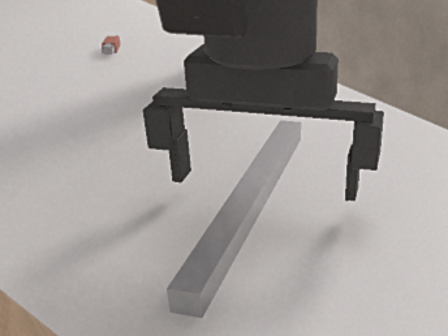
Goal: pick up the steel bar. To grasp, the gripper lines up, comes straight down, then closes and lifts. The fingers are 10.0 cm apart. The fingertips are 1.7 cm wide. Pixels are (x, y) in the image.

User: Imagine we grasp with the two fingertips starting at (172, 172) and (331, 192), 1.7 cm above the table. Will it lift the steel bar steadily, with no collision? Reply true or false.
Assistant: false
